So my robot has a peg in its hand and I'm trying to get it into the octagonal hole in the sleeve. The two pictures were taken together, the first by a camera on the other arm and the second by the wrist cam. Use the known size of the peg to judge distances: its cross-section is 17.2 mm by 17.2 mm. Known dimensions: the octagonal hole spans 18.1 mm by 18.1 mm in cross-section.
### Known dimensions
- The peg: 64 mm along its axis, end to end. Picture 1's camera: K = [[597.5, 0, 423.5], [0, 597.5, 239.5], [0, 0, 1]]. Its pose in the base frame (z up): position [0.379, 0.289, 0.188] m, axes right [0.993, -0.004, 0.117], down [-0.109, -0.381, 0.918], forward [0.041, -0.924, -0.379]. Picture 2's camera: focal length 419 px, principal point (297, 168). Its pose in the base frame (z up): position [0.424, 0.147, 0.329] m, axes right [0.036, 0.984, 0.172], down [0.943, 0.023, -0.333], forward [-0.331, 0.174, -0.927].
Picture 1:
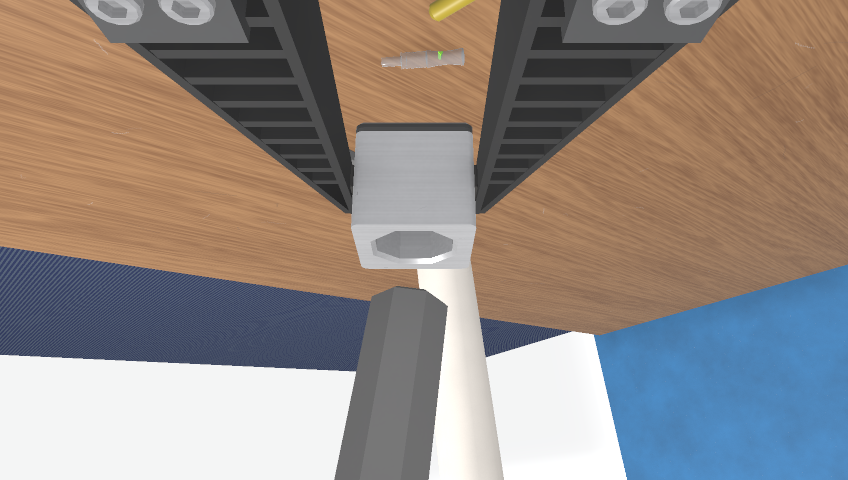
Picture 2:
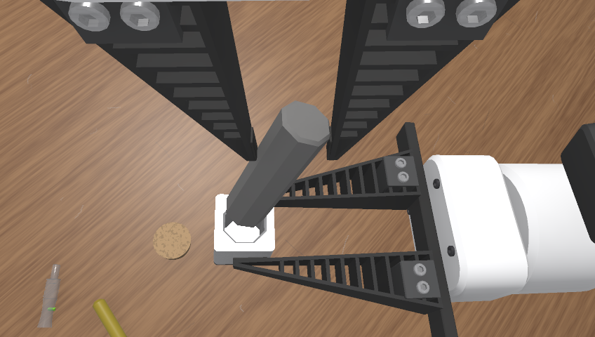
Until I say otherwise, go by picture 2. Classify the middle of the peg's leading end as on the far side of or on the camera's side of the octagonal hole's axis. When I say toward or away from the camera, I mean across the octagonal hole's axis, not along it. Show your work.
Picture 2: tip at (244, 209), octagonal hole at (244, 222)
Picture 1: tip at (409, 305), octagonal hole at (414, 248)
Let g be the gap along the axis, d the offset away from picture 2's camera, and s the offset to the right in picture 2
s ≈ -1.2 mm
In picture 2 it looks 5.2 mm out along the axis: 0.33 g + 0.94 d + 0.01 s = 5.2
In picture 1 it looks 13.0 mm out along the axis: 0.92 g - 0.07 d - 0.38 s = 13.0
Solving: g = 13.7 mm, d = 0.7 mm
=> Far side
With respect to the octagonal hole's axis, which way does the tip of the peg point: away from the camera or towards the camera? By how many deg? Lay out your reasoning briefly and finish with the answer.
Tip at (244, 209)
50 mm back along its center line: (290, 144)
If it were straight, that would be at (255, 156)
The difference has a component of 21.1 px away from the camera
At about 2.58 px/mm, that's 21.1 / 2.58 = 8.2 mm
Its back end leans asin(8.2 / 50) = 9° that way, so its tip points towards the camera
=> Towards, 9°
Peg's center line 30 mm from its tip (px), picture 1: (389, 433)
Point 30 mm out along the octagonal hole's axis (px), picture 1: (413, 376)
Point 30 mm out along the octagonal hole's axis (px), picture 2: (250, 197)
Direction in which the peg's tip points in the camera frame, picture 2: [-0.41, 0.52, 0.75]
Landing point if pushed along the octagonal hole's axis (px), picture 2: (242, 220)
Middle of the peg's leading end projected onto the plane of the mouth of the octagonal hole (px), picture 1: (410, 250)
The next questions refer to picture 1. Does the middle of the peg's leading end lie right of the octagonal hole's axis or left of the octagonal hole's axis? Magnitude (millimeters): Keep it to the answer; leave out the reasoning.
Left, 1.0 mm
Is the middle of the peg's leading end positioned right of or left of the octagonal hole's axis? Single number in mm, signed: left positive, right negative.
1.0
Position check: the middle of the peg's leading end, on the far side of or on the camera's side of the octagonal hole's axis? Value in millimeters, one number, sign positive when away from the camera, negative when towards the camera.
1.1
